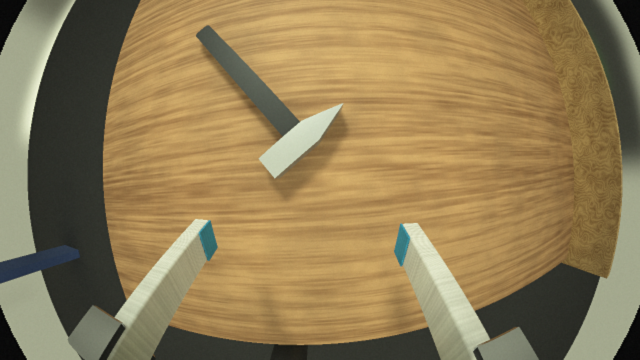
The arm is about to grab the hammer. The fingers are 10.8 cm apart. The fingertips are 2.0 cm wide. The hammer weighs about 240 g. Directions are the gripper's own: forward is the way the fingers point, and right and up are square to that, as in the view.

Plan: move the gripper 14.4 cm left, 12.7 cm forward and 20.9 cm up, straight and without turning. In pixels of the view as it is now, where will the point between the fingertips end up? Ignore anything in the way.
(193, 5)

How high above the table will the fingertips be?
2.2 cm

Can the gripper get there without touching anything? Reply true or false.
true

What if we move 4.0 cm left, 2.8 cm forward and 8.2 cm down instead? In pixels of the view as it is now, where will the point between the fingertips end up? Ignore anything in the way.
(264, 291)

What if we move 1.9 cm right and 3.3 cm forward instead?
(334, 211)

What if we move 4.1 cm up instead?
(300, 169)

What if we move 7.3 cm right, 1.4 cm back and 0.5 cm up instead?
(436, 242)
